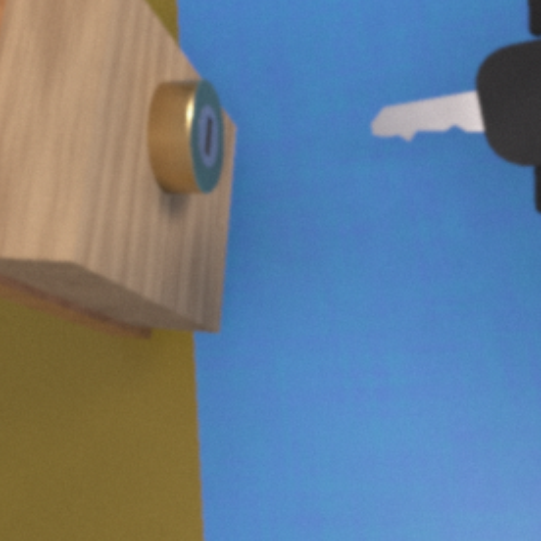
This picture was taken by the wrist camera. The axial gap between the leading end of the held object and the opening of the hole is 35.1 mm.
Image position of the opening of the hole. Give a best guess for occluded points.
(208, 136)

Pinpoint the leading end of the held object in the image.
(373, 129)

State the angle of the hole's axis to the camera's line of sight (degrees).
72 degrees

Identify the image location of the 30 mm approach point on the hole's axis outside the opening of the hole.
(347, 132)

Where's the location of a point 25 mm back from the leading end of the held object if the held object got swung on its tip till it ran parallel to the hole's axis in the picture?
(511, 125)

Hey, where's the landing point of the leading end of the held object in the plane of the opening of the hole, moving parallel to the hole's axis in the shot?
(209, 134)

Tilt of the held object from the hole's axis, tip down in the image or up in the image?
down

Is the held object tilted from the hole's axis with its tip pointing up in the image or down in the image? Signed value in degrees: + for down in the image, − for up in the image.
8

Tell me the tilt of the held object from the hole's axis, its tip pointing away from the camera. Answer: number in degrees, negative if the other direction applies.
3

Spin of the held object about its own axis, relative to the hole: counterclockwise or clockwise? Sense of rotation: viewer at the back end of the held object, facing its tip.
counterclockwise
